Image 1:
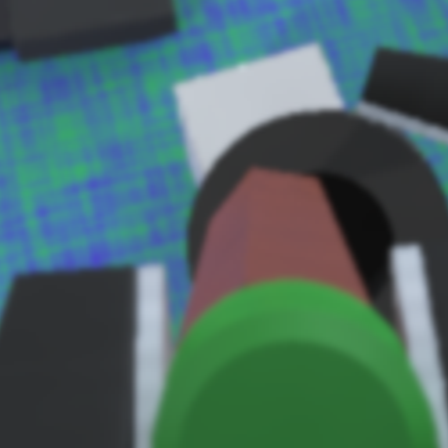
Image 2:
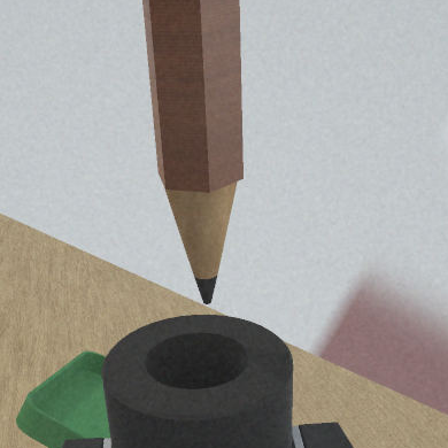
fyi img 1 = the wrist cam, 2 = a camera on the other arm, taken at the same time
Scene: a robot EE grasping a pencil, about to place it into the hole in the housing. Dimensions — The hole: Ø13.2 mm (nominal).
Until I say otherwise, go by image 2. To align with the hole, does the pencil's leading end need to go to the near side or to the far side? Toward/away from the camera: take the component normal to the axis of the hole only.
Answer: Near side
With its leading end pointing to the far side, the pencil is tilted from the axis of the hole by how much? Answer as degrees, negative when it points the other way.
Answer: +4
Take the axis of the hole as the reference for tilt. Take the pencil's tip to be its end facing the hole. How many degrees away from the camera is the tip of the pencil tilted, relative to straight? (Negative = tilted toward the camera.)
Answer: 4°
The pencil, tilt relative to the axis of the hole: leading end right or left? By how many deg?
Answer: 0°
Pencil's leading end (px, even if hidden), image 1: (274, 213)
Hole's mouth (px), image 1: (320, 247)
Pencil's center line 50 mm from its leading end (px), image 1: (279, 273)
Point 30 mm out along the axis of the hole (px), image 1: (306, 272)
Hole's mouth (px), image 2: (196, 359)
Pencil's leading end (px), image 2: (207, 302)
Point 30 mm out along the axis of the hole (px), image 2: (181, 118)
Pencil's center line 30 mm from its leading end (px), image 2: (193, 58)
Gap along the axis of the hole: 5.6 mm
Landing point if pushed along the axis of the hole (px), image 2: (209, 339)
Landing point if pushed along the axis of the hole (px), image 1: (278, 210)
